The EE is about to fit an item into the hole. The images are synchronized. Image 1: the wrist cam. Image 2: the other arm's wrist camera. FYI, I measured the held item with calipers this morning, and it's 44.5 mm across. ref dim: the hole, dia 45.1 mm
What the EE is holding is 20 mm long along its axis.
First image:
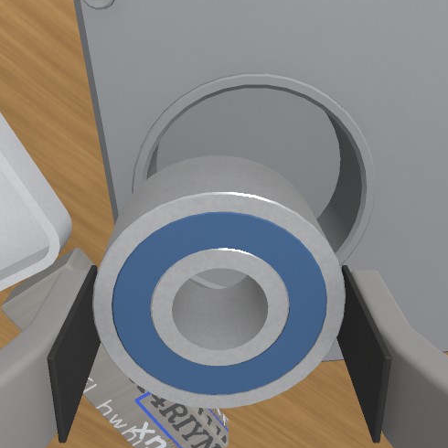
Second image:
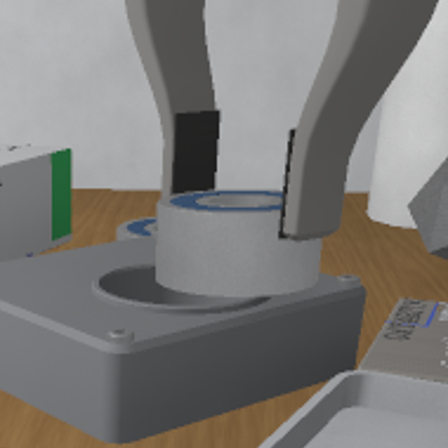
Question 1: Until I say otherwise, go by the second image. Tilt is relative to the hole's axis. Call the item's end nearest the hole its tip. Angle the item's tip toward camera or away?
away
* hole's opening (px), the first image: (253, 197)
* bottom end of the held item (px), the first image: (216, 254)
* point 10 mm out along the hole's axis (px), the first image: (257, 217)
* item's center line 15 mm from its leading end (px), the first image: (219, 293)
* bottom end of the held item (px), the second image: (235, 278)
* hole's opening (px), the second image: (181, 282)
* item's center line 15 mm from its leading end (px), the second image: (239, 221)
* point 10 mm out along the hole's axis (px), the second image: (183, 245)
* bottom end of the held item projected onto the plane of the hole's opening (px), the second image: (235, 281)
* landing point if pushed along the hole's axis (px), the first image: (216, 252)
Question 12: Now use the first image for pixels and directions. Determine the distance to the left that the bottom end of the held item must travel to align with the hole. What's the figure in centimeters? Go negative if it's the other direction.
-0.9
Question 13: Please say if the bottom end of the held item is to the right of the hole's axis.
no
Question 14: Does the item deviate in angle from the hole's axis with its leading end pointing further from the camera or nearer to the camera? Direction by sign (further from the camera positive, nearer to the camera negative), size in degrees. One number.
0
